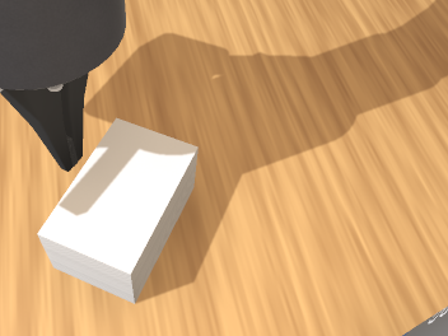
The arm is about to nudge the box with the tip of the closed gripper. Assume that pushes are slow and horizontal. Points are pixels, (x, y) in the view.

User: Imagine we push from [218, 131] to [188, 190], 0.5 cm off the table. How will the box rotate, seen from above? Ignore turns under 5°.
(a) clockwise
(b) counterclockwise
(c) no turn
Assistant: a
